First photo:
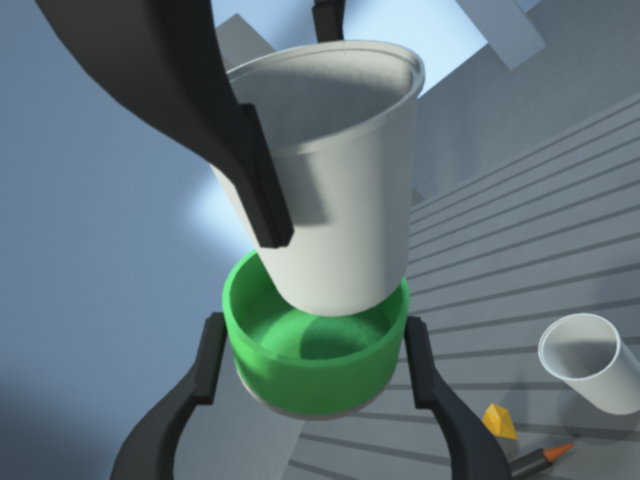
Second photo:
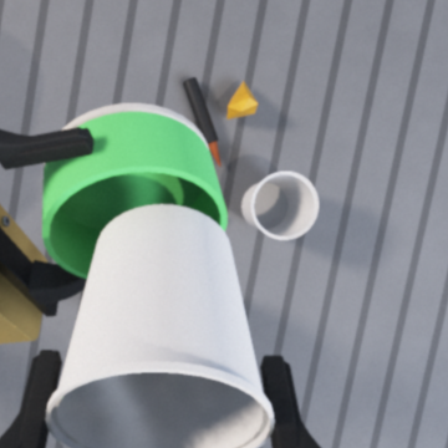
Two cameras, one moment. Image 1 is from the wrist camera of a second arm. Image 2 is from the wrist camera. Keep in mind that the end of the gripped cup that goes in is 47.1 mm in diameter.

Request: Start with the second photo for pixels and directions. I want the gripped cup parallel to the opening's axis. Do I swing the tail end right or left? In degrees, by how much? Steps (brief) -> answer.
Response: Leading end at (163, 256)
50 mm back along its center line: (160, 386)
If it were straight, that would be at (187, 397)
The difference has a component of 25.0 px left
At about 3.56 px/mm, that's 25.0 / 3.56 = 7.0 mm
Its tail end leans asin(7.0 / 50) = 8° that way, so its leading end points right
Answer: right, 8°
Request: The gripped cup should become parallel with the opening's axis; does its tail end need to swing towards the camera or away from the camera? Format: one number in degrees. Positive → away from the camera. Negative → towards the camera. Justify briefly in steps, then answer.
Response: If it were straight, the gripped cup would be seen about 55° from end-on
It's seen about 46° from end-on
Its tail end leans 55 - 46 = 9° towards the camera, so its leading end points away from the camera
Answer: 9
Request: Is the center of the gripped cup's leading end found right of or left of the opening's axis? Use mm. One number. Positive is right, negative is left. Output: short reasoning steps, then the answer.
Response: Leading end at (163, 256), opening at (136, 234)
Gap along the axis ≈ 6.4 mm
Pushed straight in, it lands at (161, 242)
Its miss has a component of 22.8 px right
Scale that way ≈ 2.84 px/mm
Offset = 22.8 / 2.84 = 8.0 mm
Answer: 8.0
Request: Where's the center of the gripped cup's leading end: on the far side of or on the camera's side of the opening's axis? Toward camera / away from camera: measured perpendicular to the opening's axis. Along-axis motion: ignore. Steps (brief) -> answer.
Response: The second photo: leading end at (163, 256), opening at (136, 234)
The first photo: leading end at (338, 259), opening at (316, 286)
Let g be the gap along the axis, d the offset away from the second photo's camera, and s the offset to the right in the second photo
s ≈ 8.0 mm
In the second photo it looks 8.9 mm out along the axis: 0.79 g + 0.62 d - 0.02 s = 8.9
In the first photo it looks 8.0 mm across the axis (right is positive): 0.98 d + 0.19 s = 8.0
Solving: g = 6.3 mm, d = 6.6 mm
Answer: far side
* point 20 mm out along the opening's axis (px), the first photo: (315, 240)
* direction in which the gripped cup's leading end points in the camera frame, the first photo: [0.19, 0.71, 0.68]
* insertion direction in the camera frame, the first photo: [0.00, 0.80, 0.61]
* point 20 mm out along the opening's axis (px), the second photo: (143, 282)
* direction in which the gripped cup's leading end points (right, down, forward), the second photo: [0.02, -0.70, 0.71]
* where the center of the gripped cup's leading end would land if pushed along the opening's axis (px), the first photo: (338, 273)
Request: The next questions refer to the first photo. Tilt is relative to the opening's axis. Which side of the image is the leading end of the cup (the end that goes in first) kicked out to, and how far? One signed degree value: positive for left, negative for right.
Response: -11°
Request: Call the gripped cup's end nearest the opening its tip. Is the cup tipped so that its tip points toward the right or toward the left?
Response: Its tip points toward the right.
